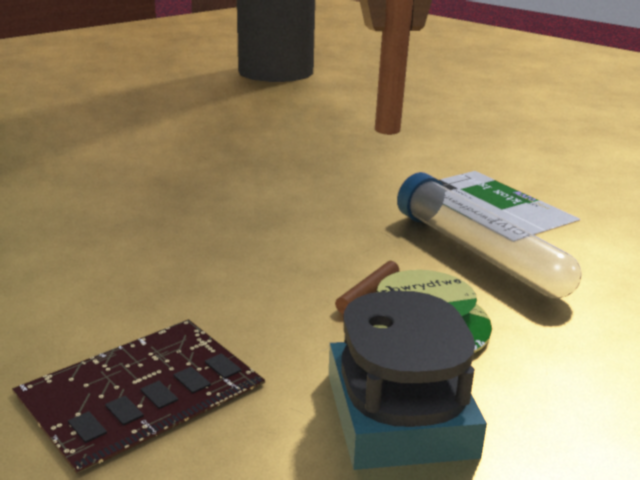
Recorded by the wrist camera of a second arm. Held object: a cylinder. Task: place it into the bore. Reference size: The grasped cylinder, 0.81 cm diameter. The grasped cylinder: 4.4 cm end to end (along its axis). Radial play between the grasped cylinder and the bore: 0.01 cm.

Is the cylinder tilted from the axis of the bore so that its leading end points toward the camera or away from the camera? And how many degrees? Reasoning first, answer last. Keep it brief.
If it were straight, the cylinder would be seen about 72° from end-on
It's seen about 67° from end-on
Its back end leans 72 - 67 = 5° toward the camera, so its leading end points away from the camera
So: Away, 5°
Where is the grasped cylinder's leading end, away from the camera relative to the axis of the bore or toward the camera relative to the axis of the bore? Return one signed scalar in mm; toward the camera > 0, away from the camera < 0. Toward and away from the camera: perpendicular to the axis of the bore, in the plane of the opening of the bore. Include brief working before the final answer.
Leading end at (387, 129), bore at (381, 320)
Gap along the axis ≈ 68.1 mm
Pushed straight in, it lands at (374, 315)
Its miss has a component of 4.3 px away from the camera
Scale that way ≈ 1.54 px/mm
Offset = 4.3 / 1.54 = 2.8 mm
So: -2.8
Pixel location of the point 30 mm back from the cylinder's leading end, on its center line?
(395, 33)
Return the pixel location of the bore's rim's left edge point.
(369, 319)
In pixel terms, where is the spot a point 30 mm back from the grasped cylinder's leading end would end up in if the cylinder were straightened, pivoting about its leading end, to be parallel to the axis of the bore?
(394, 31)
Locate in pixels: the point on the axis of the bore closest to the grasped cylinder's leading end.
(395, 132)
